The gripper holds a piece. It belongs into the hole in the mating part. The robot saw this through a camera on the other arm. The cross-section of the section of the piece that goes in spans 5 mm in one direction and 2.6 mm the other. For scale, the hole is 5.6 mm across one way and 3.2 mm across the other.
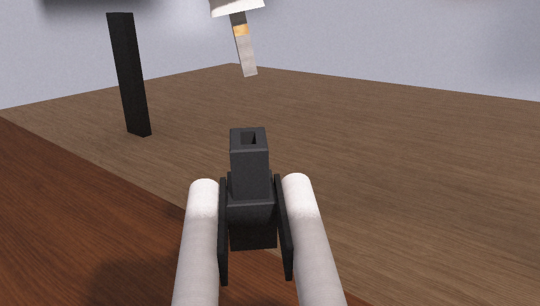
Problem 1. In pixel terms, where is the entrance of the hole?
(248,137)

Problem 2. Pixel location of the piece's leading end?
(249,73)

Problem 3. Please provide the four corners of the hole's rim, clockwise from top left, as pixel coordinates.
(240,131), (254,131), (256,143), (240,144)

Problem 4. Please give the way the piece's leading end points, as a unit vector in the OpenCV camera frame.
[0.19, 0.90, 0.40]

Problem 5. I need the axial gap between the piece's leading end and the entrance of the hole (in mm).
13.6 mm

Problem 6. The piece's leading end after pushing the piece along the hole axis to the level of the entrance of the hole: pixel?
(252,135)

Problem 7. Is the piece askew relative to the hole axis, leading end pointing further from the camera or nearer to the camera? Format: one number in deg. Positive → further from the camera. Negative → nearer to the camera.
-8

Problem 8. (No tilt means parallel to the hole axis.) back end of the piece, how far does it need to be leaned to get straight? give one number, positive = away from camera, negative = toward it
-8°

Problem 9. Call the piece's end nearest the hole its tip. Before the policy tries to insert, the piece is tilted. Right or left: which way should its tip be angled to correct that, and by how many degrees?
Left, 10 degrees

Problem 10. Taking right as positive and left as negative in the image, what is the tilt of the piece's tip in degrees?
10°

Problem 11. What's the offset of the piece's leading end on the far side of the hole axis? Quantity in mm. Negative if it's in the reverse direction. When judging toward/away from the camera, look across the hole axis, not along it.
+0.7

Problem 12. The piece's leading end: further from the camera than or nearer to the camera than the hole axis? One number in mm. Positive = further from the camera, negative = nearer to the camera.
+0.7
